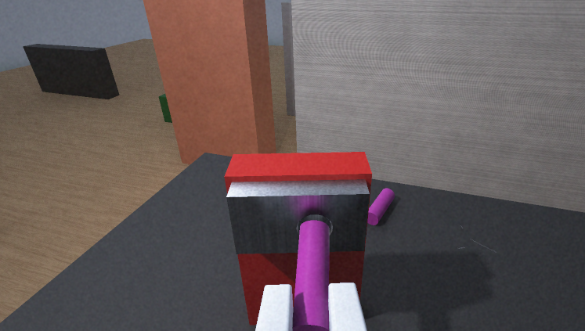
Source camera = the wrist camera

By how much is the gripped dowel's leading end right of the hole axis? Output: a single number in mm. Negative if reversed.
0
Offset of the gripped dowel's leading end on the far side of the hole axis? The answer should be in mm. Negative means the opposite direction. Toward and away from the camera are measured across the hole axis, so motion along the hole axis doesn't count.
-3
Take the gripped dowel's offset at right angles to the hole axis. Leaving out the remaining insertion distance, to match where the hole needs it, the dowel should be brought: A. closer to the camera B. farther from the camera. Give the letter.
B
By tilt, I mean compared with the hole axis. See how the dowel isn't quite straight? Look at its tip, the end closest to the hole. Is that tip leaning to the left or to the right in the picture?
Right
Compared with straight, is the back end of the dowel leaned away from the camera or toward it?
Away from the camera
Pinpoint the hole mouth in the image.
[314, 228]
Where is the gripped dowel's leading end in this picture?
[314, 228]
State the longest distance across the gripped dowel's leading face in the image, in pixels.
29 px
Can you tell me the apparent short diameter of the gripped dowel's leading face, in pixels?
15 px
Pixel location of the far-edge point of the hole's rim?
[315, 240]
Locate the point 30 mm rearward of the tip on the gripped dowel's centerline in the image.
[311, 304]
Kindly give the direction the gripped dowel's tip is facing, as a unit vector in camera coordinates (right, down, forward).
[0.04, -0.68, 0.73]
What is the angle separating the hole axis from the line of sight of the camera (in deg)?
44°
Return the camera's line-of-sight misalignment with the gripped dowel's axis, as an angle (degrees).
59°
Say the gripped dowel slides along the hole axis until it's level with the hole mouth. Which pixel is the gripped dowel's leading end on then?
[314, 223]
